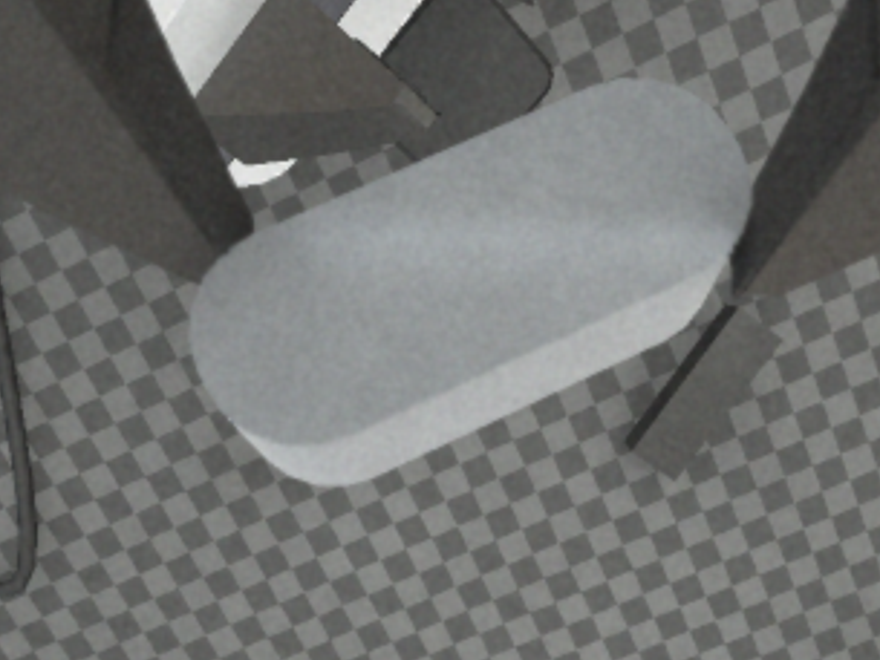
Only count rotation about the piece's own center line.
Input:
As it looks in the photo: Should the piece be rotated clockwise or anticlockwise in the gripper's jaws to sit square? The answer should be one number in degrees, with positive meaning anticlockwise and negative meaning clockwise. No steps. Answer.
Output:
-26.9
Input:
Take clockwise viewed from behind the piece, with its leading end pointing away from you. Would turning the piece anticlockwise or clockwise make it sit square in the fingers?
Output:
clockwise
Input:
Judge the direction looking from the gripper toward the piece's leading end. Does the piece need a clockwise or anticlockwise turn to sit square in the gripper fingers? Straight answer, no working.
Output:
clockwise
